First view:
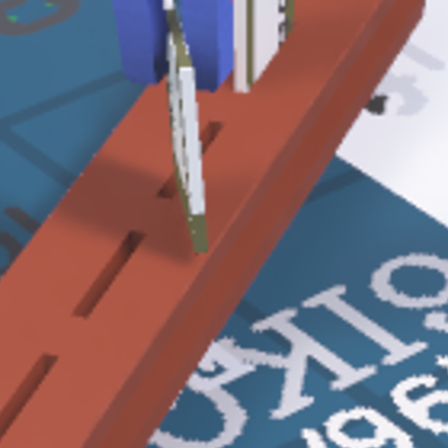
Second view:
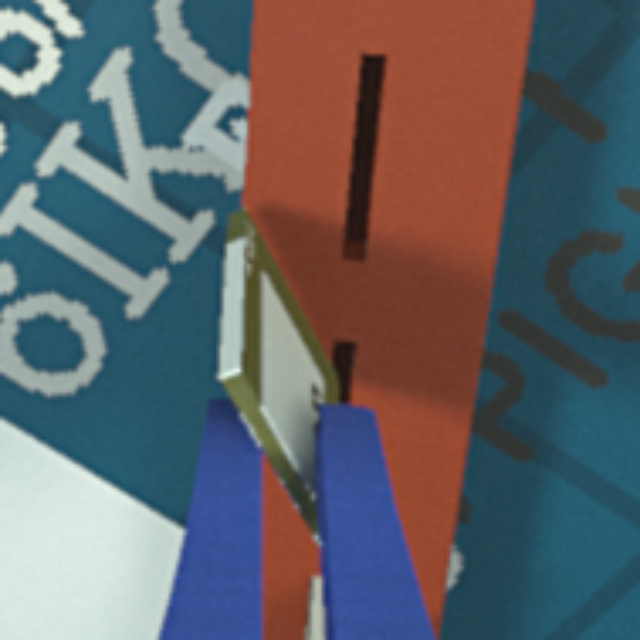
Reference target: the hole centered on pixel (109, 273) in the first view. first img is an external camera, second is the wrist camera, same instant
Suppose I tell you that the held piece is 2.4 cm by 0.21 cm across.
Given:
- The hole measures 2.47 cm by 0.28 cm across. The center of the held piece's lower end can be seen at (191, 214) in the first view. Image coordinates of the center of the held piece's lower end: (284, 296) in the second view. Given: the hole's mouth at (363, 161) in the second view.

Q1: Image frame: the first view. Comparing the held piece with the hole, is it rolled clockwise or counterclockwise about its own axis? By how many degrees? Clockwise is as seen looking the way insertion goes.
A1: 29.2 deg counterclockwise

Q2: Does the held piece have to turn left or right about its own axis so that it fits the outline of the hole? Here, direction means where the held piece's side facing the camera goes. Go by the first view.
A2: left

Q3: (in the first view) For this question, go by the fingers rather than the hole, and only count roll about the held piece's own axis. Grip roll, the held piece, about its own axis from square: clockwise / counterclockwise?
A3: counterclockwise

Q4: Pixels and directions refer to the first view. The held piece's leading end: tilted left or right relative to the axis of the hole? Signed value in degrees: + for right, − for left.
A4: 3.3

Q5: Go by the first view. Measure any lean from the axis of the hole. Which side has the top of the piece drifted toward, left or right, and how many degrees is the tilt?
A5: Left, 3.3°

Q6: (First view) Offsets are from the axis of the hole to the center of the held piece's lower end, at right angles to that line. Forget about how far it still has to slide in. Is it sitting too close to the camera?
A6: No

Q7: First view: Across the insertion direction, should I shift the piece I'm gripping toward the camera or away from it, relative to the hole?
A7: I should shift it toward the camera.

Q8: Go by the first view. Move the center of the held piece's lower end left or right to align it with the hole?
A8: left

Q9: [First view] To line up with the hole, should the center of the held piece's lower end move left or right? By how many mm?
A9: 13 mm left
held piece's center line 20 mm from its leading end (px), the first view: (181, 101)
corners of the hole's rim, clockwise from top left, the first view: (130, 230), (147, 233), (86, 318), (70, 315)
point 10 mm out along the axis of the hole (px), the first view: (106, 219)
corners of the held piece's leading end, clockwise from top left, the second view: (228, 213), (245, 206), (336, 374), (320, 380)
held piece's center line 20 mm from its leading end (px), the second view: (286, 398)
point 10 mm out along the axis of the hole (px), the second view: (364, 200)
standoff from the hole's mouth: 2 mm
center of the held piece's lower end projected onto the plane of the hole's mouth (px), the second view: (285, 285)
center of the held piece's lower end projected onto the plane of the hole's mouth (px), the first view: (191, 227)

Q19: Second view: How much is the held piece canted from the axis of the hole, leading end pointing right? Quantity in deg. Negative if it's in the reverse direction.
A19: -3.7

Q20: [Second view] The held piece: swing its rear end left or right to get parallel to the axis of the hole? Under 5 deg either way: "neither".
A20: neither
